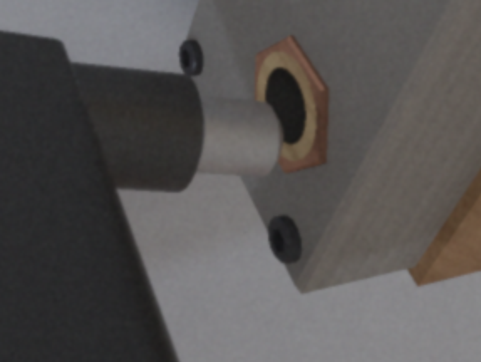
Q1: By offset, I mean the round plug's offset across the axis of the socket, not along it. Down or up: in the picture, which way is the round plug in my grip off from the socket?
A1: down
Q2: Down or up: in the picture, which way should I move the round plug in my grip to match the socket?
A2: up
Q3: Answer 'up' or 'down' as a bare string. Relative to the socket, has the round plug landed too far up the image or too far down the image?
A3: down
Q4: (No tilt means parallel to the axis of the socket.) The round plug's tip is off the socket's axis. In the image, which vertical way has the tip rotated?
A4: Down
